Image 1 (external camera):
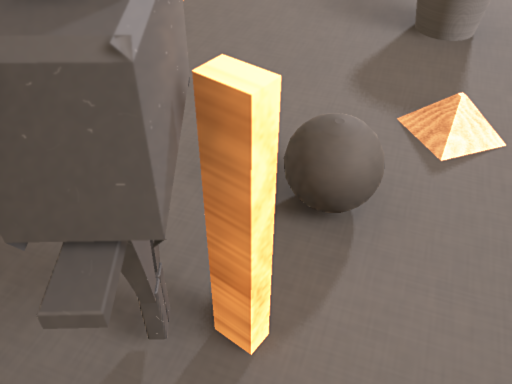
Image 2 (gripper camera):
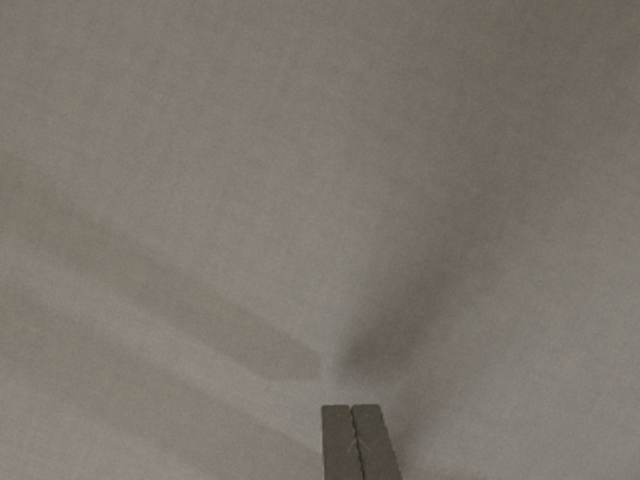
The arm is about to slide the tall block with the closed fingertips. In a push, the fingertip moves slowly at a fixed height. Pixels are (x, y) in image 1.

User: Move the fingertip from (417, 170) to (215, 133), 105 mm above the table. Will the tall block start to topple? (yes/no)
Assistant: yes
